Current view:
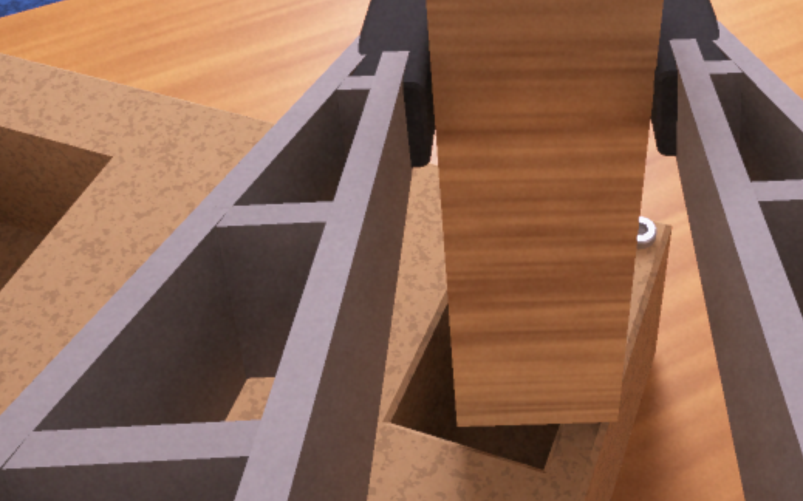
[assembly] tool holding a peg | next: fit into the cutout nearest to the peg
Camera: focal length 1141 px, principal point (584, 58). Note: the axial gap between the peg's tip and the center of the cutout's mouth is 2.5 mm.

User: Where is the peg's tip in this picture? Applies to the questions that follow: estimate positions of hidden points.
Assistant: (535, 358)

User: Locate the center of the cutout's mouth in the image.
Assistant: (494, 374)

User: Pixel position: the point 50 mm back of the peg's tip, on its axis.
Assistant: (538, 166)

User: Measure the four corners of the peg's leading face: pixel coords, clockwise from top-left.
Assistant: (467, 301), (601, 298), (610, 419), (464, 424)

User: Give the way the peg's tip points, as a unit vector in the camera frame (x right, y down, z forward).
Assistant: [-0.04, 0.74, 0.67]

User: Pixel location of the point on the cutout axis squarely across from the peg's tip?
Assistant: (494, 366)

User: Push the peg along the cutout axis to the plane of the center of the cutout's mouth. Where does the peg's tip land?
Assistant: (535, 366)

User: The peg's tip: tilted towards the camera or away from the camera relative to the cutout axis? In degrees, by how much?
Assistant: 0°

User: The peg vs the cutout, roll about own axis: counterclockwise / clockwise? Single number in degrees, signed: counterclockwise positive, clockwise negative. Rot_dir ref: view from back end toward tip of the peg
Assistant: +20

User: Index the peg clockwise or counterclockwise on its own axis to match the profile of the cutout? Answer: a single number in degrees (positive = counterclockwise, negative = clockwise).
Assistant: -20

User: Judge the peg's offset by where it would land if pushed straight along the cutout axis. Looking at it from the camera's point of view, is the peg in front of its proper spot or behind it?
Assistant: behind

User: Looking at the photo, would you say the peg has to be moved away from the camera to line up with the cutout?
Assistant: No

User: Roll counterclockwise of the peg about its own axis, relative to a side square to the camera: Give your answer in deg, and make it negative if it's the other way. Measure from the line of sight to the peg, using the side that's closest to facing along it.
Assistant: +2
